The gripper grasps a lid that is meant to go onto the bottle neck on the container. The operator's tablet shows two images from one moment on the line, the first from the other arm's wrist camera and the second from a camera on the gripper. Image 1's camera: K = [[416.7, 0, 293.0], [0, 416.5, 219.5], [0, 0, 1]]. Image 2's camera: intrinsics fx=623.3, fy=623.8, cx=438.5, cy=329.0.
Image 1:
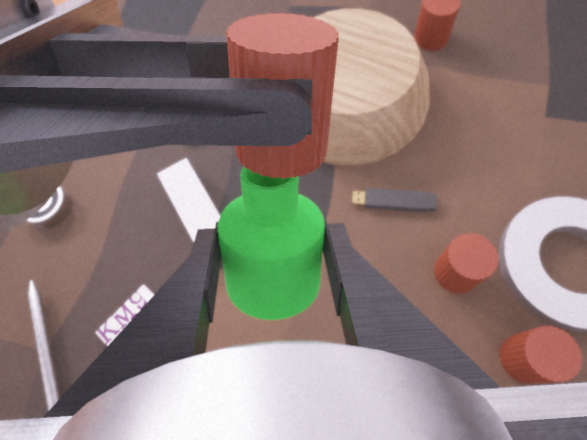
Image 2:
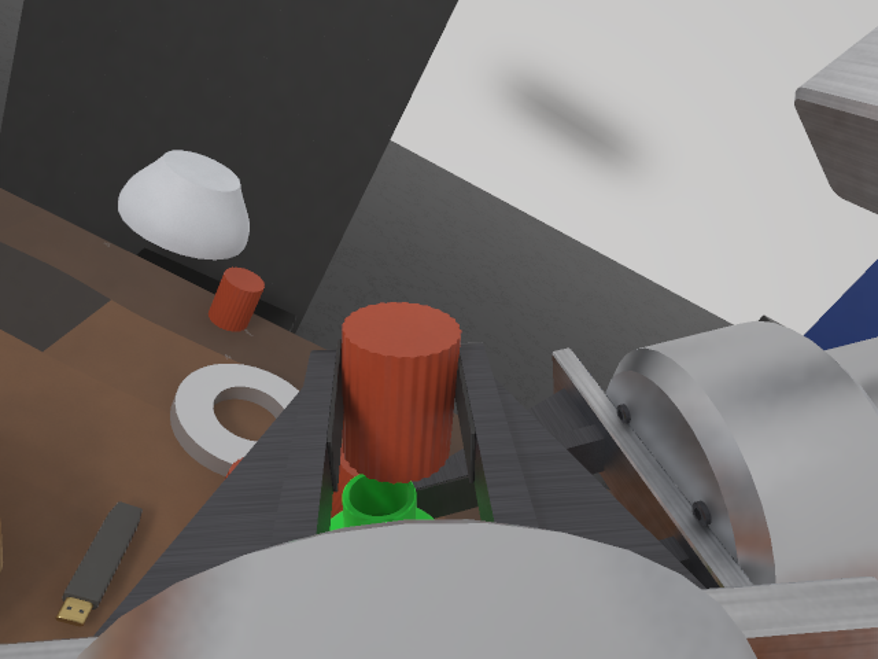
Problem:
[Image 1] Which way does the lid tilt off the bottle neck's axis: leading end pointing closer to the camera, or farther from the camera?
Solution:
farther
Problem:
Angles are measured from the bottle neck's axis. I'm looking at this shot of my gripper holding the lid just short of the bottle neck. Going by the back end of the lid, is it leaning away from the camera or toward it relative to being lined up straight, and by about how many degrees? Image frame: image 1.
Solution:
Toward the camera, 2.5°
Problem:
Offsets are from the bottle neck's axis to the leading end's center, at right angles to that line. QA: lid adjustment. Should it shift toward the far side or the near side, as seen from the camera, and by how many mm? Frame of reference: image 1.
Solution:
Far side, 4.0 mm
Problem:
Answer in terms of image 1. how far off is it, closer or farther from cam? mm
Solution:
closer, 4.0 mm
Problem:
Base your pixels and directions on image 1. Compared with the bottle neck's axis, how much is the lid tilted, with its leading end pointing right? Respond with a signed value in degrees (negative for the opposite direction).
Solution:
-1.2
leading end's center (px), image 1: (281, 150)
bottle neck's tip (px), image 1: (269, 172)
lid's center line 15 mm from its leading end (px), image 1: (282, 92)
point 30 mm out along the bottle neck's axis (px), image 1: (265, 57)
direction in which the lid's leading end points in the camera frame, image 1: [-0.03, 0.72, 0.69]
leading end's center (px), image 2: (396, 447)
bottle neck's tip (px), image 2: (379, 493)
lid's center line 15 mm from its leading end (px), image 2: (399, 385)
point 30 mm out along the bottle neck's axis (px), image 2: (376, 372)
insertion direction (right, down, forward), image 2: [-0.03, 0.87, 0.49]
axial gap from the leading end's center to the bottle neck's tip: 9.2 mm
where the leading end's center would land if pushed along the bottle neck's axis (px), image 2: (396, 480)
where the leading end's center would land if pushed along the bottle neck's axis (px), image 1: (281, 181)
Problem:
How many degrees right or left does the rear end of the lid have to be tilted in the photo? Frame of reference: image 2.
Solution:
2.4° left.
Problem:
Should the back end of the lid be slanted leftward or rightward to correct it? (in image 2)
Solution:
It should be slanted leftward.
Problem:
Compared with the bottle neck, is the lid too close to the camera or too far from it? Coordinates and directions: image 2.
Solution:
Too far
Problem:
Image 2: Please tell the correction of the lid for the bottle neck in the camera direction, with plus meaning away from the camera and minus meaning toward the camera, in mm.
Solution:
-3.6 mm
